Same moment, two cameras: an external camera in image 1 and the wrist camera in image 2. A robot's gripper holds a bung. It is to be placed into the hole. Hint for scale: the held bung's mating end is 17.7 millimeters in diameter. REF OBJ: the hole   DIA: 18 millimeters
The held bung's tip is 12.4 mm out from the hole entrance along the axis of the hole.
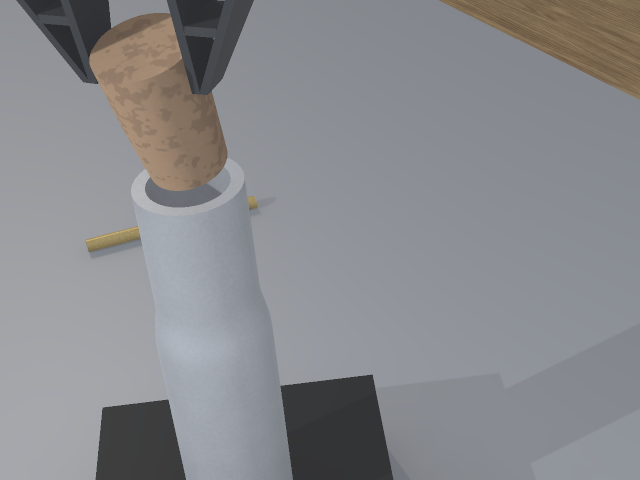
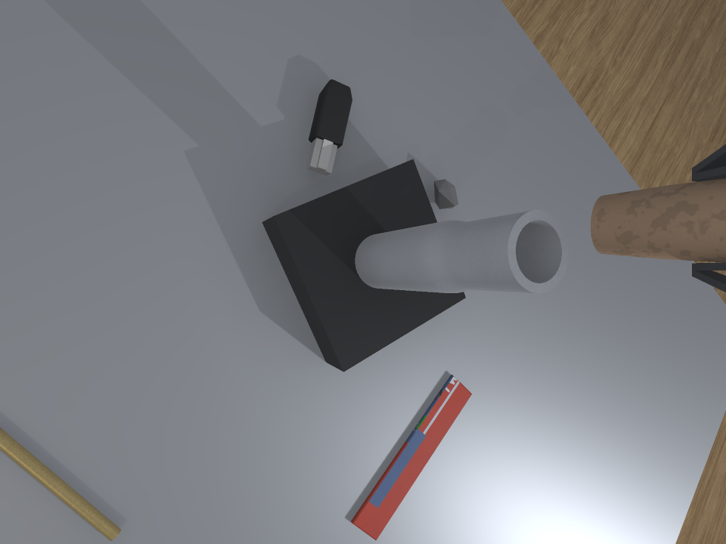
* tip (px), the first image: [188, 161]
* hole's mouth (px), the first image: [187, 183]
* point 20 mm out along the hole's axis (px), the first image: [172, 98]
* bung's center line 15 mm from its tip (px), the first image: [164, 103]
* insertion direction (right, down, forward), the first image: [0.07, 0.80, 0.59]
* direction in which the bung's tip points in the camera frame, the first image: [0.20, 0.65, 0.73]
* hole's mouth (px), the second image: [539, 251]
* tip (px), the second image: [603, 224]
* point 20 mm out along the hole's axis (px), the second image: [605, 247]
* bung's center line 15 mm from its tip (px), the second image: [670, 222]
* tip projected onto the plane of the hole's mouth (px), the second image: [564, 229]
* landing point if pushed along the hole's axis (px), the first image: [197, 214]

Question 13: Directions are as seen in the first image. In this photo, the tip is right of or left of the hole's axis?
right

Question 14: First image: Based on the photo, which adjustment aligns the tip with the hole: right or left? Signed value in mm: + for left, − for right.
1

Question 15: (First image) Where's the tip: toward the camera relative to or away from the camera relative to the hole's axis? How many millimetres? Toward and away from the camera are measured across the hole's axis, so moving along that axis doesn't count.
toward, 12 mm

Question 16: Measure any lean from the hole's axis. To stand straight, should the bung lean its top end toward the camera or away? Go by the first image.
away

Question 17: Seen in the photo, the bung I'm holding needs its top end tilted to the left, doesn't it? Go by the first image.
No

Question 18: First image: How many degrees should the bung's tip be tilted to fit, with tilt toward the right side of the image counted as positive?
-10°

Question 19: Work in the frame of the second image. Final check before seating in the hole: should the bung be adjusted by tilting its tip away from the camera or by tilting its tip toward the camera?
It should be adjusted by tilting its tip 13° away from the camera.

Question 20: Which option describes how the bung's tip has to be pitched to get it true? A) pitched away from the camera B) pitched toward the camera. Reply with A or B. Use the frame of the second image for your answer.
A
